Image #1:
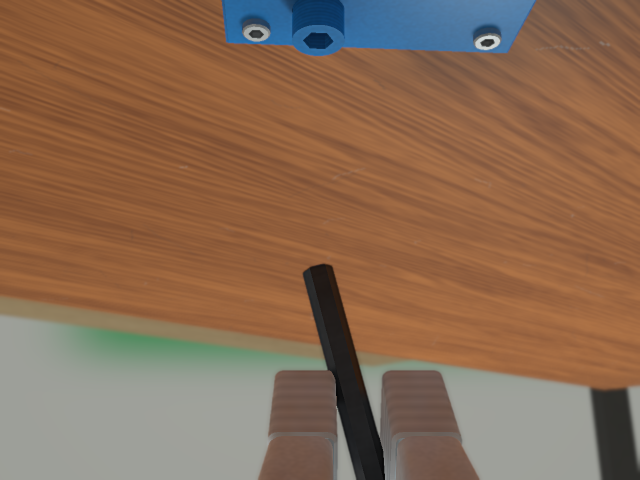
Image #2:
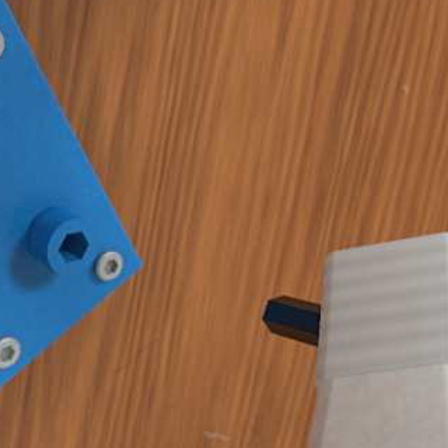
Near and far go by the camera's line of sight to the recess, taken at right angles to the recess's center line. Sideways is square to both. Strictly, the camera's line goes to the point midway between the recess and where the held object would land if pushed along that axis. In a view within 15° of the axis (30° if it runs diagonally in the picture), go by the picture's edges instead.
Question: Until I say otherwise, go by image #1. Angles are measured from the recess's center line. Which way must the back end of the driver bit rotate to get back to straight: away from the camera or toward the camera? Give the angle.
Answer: Toward the camera, 2°
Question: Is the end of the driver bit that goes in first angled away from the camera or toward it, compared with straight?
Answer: toward
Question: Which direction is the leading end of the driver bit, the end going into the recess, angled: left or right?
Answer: left
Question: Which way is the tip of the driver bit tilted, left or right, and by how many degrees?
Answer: Left, 15 degrees
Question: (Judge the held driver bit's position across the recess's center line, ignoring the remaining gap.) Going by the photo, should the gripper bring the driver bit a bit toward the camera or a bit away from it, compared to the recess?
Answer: A bit toward the camera, 5.6 mm.
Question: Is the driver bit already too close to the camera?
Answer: No
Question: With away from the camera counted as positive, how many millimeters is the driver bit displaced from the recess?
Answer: 5.6 mm
